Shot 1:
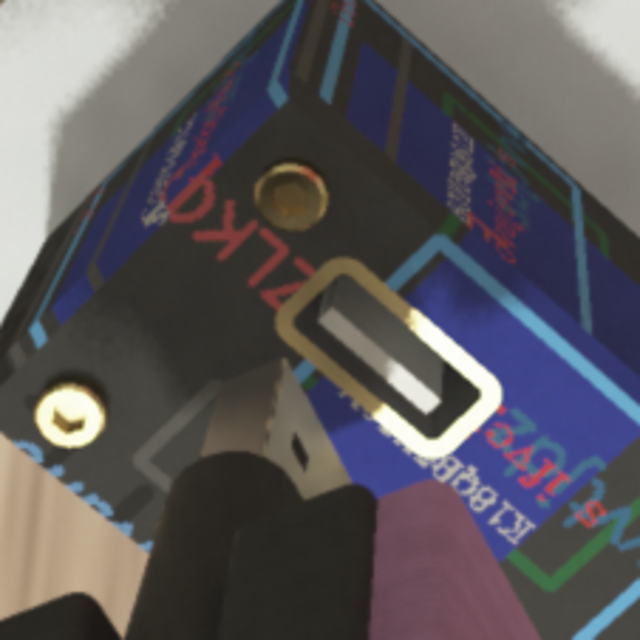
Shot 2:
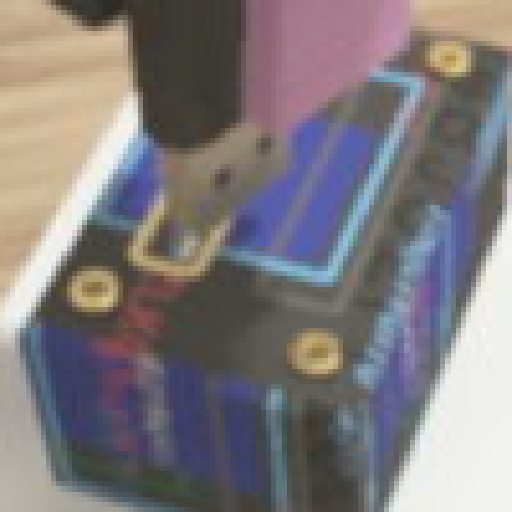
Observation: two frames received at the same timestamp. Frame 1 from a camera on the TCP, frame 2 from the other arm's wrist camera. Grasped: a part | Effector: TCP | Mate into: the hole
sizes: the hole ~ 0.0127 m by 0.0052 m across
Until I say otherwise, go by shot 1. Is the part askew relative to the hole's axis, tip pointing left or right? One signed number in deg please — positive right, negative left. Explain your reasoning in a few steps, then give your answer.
Tip at (295, 449)
10 mm back along its center line: (276, 547)
If it were straight, that would be at (276, 547)
The difference has a component of 0.0 px right
At about 17.9 px/mm, that's 0.0 / 17.9 = 0.0 mm
Its tail end leans asin(0.0 / 10) = 0° that way
=> 0
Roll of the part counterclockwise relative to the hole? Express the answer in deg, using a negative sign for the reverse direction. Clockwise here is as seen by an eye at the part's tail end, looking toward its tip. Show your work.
Across its tip, its midline runs from (262, 462) to (328, 435)
Matched to the hole, that would run from (270, 472) to (320, 425)
So it's rolled about 22° clockwise
=> -22
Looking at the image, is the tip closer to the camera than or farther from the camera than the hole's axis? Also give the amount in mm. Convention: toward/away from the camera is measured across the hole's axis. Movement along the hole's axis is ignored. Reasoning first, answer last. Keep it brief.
Shot 1: tip at (295, 449), hole at (388, 358)
Shot 2: tip at (229, 193), hole at (191, 214)
Let g be the gap along the axis, d the offset away from shot 1's camera, and s the offset to the right in shot 1
s ≈ -4.8 mm
In shot 1 it looks 5.9 mm out along the axis: 0.49 g + 0.87 d + 0.03 s = 5.9
In shot 2 it looks 1.5 mm out along the axis: 0.68 g + 0.08 d + 0.73 s = 1.5
Solving: g = 7.0 mm, d = 3.0 mm
=> farther, 3.0 mm
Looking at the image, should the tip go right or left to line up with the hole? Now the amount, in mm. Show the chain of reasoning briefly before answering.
Tip at (295, 449), hole at (388, 358)
Gap along the axis ≈ 7.0 mm
Pushed straight in, it lands at (307, 389)
Its miss has a component of 74.9 px left
Scale that way ≈ 15.52 px/mm
Offset = 74.9 / 15.52 = 4.8 mm
=> right, 4.8 mm
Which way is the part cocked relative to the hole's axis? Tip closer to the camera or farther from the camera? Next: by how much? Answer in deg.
0°
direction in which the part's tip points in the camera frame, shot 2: [-0.07, 0.78, 0.62]
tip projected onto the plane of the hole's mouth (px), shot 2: (235, 245)
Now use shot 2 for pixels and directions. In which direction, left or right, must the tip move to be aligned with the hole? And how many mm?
left, 3.6 mm
